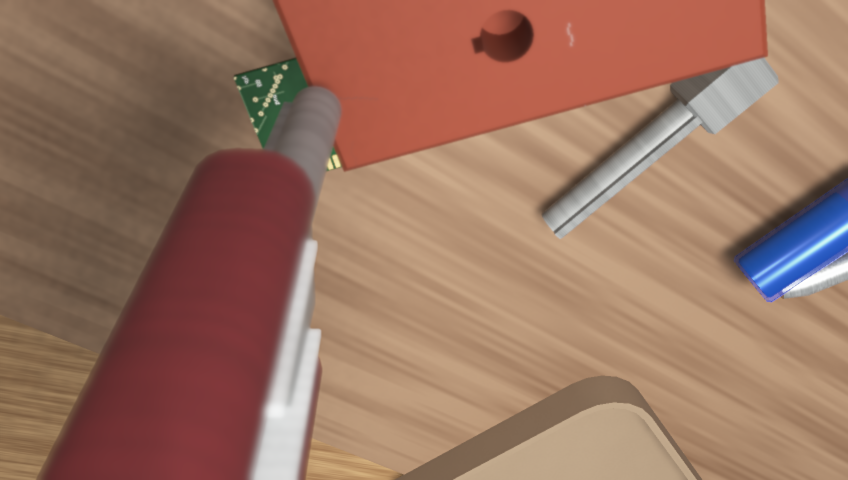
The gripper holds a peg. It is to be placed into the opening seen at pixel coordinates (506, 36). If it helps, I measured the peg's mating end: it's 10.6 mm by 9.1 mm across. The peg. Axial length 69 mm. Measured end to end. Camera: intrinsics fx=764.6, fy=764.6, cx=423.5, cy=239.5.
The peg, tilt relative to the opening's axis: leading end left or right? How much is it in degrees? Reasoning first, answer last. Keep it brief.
Leading end at (316, 109)
20 mm back along its center line: (299, 160)
If it were straight, that would be at (302, 161)
The difference has a component of 2.5 px left
At about 6.15 px/mm, that's 2.5 / 6.15 = 0.4 mm
Its tail end leans asin(0.4 / 20) = 1° that way, so its leading end points right
Answer: right, 1 degree
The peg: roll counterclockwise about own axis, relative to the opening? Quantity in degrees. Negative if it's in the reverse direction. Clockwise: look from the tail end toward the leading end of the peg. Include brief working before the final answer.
Across its leading end, its midline runs from (288, 108) to (345, 111)
Matched to the opening, that would run from (290, 117) to (343, 102)
So it's rolled about 20° clockwise
Answer: -20
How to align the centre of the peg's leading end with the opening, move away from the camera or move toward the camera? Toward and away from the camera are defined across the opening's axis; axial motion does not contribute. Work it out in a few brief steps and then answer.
Leading end at (316, 109), opening at (506, 36)
Gap along the axis ≈ 4.1 mm
Pushed straight in, it lands at (319, 100)
Its miss has a component of 74.4 px away from the camera
Scale that way ≈ 5.16 px/mm
Offset = 74.4 / 5.16 = 14.4 mm
Answer: toward
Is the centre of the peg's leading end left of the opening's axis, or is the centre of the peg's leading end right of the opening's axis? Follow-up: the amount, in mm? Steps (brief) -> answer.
Leading end at (316, 109), opening at (506, 36)
Gap along the axis ≈ 4.1 mm
Pushed straight in, it lands at (319, 100)
Its miss has a component of 183.6 px left
Scale that way ≈ 5.42 px/mm
Offset = 183.6 / 5.42 = 33.9 mm
Answer: left, 33.9 mm
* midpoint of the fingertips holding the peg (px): (262, 287)
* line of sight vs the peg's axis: 26 degrees
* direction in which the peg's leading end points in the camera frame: [0.03, -0.56, 0.83]
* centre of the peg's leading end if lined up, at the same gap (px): (508, 44)
